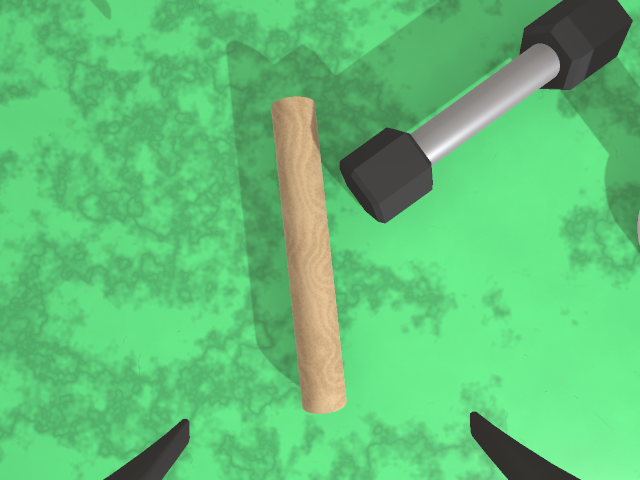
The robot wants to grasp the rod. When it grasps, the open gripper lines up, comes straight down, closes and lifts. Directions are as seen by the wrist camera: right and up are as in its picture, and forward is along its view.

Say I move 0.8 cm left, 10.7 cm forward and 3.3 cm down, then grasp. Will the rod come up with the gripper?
Yes.

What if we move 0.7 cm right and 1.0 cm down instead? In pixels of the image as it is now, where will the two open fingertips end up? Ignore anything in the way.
(210, 459) and (490, 452)

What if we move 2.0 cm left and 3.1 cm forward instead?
(168, 393) and (394, 387)
